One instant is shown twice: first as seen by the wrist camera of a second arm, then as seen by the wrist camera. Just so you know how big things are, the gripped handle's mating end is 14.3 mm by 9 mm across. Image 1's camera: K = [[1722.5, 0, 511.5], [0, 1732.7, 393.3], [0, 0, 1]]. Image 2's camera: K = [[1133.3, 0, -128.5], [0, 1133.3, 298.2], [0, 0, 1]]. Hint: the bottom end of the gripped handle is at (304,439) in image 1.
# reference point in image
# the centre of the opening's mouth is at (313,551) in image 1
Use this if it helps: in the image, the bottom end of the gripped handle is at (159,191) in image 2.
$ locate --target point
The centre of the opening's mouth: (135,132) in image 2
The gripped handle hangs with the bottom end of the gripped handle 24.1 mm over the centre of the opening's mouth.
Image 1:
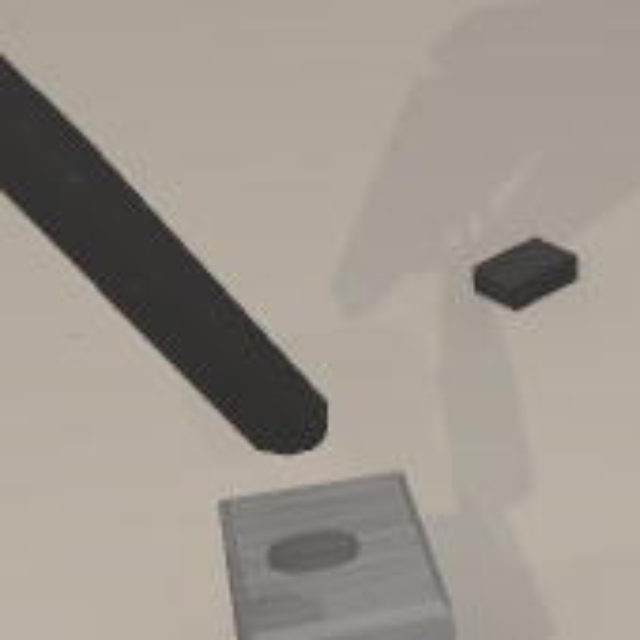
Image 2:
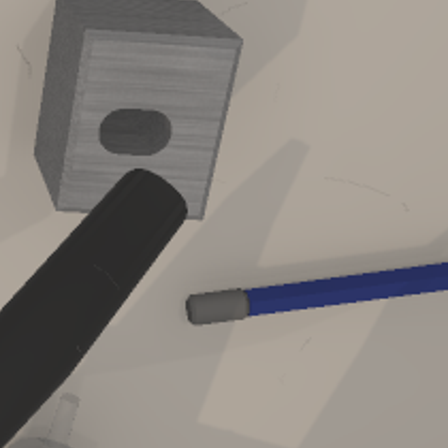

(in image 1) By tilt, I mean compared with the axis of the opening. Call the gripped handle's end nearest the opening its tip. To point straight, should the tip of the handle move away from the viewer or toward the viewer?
toward
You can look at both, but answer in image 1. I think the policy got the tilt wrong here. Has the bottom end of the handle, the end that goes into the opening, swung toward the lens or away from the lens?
away
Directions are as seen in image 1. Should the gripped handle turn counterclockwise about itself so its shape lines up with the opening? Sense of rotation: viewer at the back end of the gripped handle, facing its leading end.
Yes
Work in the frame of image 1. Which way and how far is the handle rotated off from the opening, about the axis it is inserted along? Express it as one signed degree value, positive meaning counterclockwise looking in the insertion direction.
-26°
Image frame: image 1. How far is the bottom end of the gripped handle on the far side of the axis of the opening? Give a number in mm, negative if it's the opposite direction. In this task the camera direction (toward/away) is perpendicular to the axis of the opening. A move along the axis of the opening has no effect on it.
-3.5
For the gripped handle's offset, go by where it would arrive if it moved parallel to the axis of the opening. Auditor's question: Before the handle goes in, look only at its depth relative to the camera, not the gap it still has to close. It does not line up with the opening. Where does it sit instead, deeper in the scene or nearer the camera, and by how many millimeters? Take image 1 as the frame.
Nearer the camera, 3.5 mm
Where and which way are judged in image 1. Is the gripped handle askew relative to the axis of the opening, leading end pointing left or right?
Right
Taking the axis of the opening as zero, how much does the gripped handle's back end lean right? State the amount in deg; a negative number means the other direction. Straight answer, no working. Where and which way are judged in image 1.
-30
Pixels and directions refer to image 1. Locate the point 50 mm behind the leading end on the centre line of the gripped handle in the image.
(96,220)
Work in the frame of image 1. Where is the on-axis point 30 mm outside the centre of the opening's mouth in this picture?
(297,394)
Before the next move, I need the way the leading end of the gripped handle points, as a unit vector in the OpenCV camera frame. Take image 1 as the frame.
[0.48, 0.60, 0.63]
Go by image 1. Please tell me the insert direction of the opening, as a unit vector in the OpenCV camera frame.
[0.02, 0.85, 0.53]
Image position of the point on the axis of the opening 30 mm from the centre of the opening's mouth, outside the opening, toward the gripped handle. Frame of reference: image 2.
(170,185)
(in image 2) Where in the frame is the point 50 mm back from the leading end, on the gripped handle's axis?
(61,310)
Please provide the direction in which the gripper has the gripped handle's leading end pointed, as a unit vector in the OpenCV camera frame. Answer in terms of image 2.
[0.50, -0.45, 0.74]
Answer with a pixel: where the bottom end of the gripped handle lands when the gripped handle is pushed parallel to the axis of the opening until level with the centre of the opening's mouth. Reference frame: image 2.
(132,148)
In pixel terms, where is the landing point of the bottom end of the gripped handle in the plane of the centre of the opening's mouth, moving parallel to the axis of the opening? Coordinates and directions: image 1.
(316,564)
